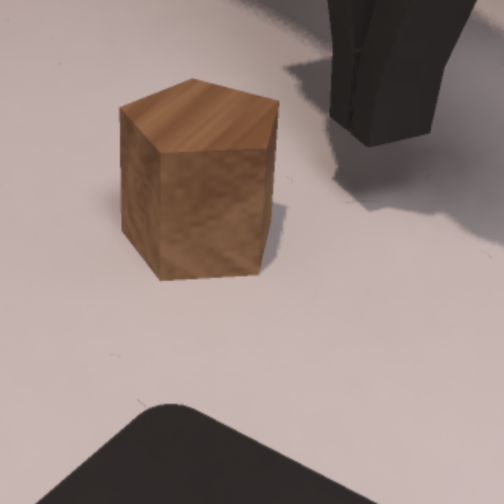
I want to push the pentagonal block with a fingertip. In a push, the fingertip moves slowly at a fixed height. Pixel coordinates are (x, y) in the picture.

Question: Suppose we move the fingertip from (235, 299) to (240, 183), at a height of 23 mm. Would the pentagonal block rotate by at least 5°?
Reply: Yes
